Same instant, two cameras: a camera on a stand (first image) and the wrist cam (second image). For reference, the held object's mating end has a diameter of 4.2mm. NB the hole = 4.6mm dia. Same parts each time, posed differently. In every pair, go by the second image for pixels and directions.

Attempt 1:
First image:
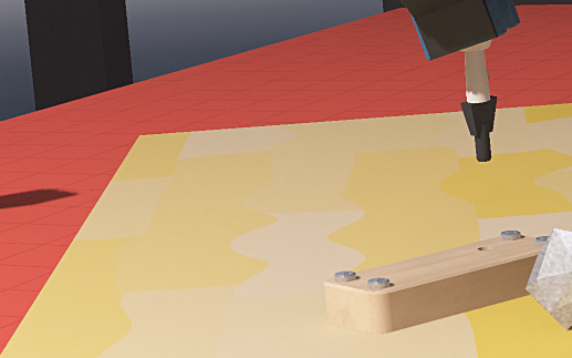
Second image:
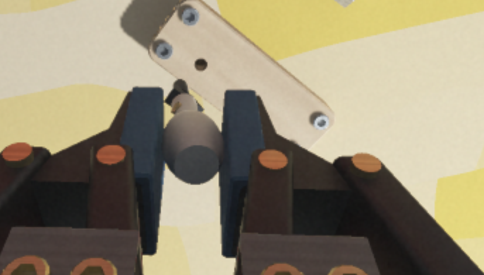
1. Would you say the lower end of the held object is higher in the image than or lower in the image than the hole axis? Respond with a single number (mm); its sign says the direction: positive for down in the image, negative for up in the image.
0.0
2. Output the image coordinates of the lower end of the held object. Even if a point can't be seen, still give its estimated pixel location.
(179, 85)
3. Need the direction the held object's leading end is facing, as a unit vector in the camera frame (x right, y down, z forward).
[-0.09, -0.42, 0.90]

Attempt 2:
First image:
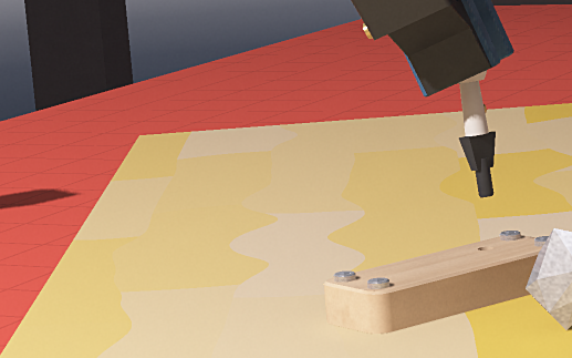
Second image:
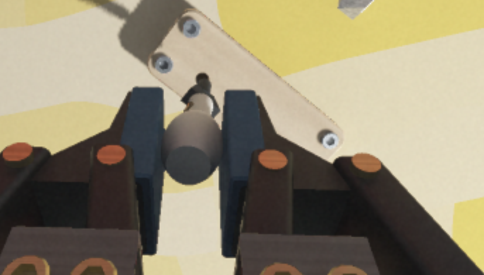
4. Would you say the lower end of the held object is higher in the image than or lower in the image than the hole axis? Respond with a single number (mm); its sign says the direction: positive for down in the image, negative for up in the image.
-1.3
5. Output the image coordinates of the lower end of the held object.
(204, 84)
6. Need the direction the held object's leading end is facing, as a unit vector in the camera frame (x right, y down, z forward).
[0.09, -0.43, 0.90]
